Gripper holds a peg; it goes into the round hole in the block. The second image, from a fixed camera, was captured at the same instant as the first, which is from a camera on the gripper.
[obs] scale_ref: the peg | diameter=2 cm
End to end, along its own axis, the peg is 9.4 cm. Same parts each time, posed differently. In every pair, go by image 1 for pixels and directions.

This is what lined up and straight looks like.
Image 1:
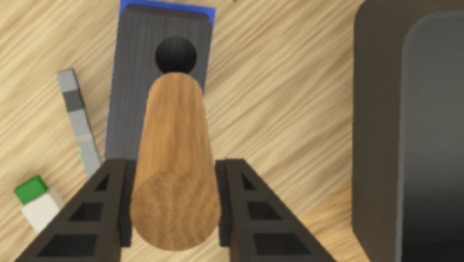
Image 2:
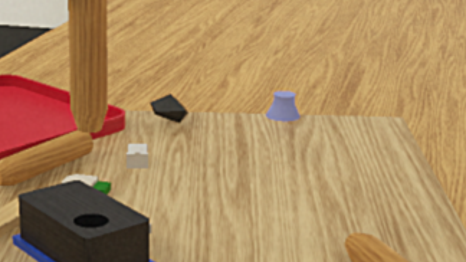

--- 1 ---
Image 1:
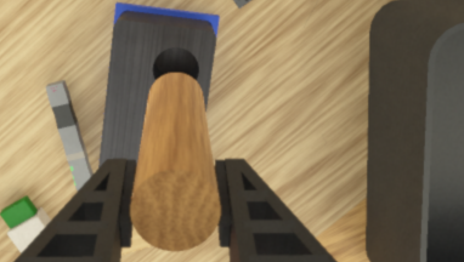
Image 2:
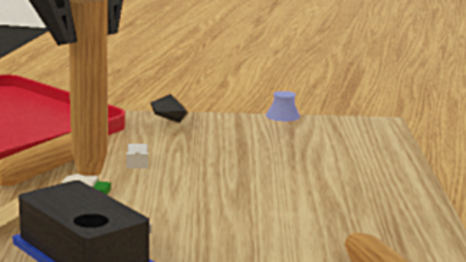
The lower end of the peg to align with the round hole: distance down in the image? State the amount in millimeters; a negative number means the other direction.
-0.1
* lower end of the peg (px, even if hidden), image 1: (175, 89)
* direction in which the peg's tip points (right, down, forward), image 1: [-0.03, -0.21, 0.98]
